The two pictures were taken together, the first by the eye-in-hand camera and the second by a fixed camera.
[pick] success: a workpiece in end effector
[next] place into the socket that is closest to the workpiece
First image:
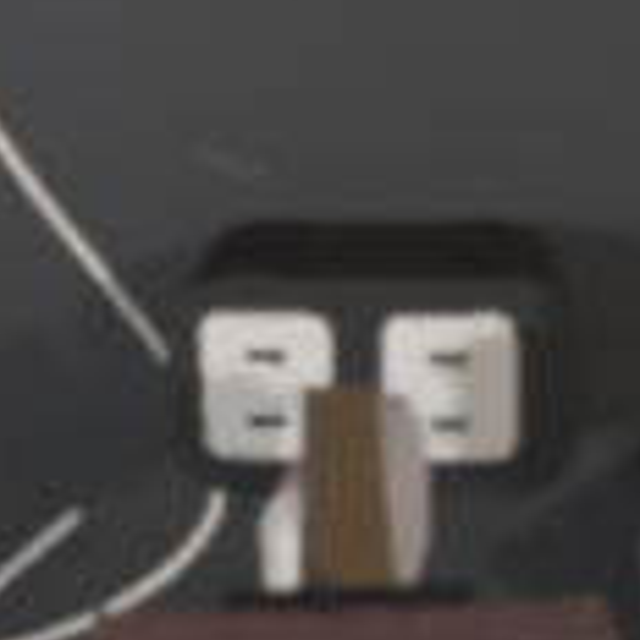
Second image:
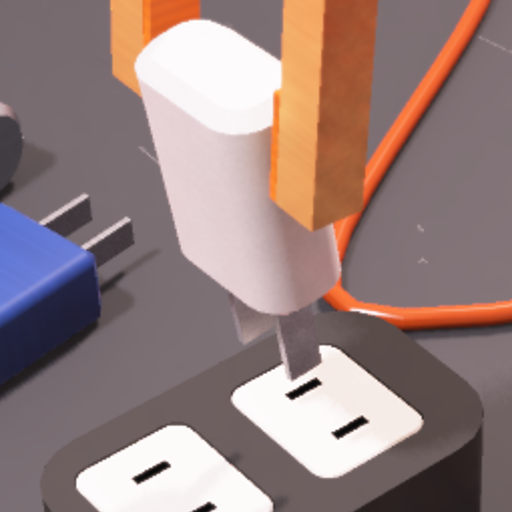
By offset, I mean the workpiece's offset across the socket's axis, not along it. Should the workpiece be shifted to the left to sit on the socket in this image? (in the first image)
No
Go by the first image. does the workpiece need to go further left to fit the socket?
no
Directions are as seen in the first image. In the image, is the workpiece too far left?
Yes
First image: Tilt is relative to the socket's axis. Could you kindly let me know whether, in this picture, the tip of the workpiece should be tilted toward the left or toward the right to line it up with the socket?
The tip should be tilted toward the left.
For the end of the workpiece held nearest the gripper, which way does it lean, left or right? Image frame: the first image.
left
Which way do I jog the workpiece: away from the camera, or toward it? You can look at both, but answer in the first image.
toward
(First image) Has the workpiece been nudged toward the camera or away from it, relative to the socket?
Away from it
